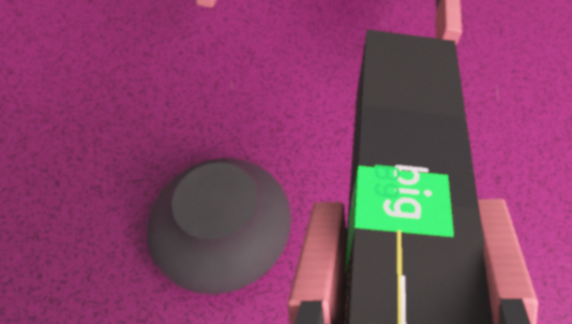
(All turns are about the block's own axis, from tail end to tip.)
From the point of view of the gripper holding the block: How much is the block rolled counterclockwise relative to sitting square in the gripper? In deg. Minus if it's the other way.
-11
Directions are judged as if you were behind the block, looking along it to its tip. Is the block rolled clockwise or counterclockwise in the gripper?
clockwise
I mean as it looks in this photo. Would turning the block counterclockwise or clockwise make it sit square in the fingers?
counterclockwise
